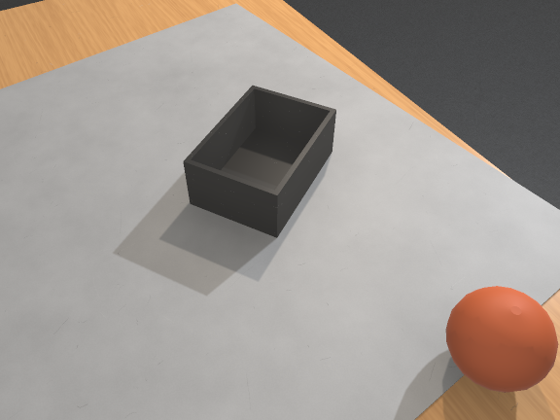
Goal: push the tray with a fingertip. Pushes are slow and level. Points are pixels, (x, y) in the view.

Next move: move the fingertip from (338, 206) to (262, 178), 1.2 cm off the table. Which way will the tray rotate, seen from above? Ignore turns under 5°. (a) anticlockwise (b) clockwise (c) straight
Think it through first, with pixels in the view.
In the view, it goes mostly left.
The center of mass is at (264, 161). Projected to the push's height, it's at (264, 166).
The push's line passes below the center of mass.
Pushing left, below the center of mass, turns it clockwise.
Answer: b
